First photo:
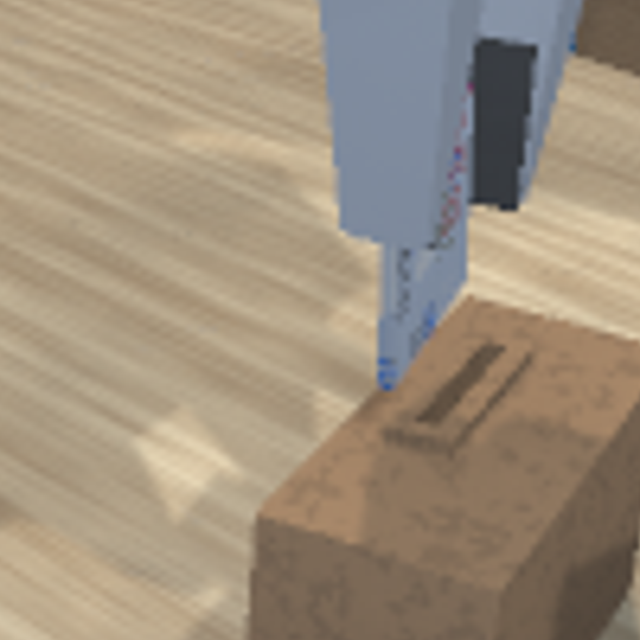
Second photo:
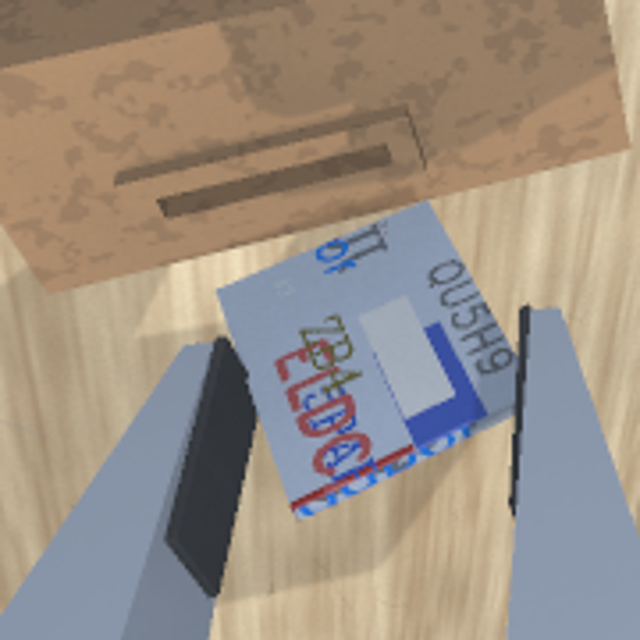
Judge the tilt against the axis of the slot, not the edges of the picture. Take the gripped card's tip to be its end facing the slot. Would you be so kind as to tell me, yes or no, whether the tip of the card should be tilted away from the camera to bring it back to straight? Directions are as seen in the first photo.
No
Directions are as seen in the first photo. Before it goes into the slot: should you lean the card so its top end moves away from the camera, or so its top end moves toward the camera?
away
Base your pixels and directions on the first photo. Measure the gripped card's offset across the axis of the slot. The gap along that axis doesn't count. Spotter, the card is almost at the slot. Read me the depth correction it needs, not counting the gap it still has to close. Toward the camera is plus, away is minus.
-2 mm
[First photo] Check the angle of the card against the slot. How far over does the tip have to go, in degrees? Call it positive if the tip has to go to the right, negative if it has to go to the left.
-2°
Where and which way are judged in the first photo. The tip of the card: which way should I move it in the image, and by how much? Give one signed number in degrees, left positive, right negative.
2°
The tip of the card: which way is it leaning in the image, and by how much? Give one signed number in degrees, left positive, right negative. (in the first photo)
-2°
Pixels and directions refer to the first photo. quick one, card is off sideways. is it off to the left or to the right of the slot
to the left
